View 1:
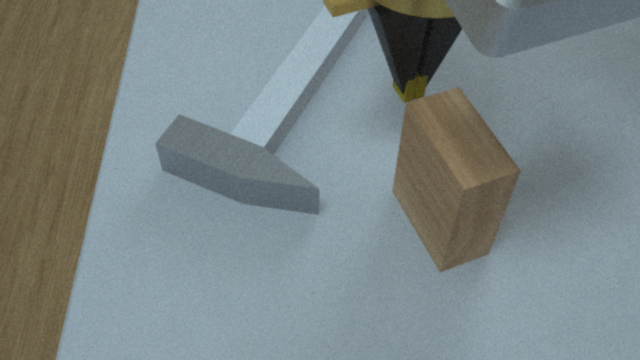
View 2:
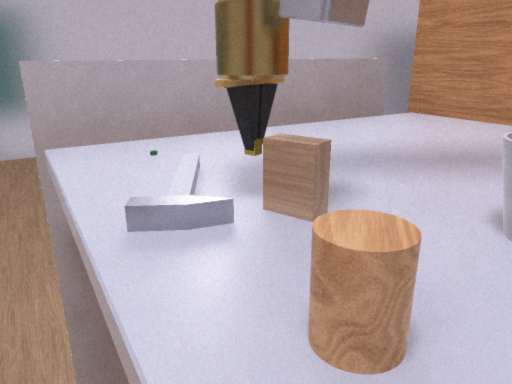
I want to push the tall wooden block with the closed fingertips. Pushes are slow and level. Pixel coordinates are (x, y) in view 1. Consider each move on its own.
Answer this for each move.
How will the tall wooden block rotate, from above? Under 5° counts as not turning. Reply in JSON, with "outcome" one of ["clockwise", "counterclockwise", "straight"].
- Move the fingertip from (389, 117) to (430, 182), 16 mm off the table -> {"outcome": "straight"}
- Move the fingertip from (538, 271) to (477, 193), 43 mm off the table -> {"outcome": "straight"}
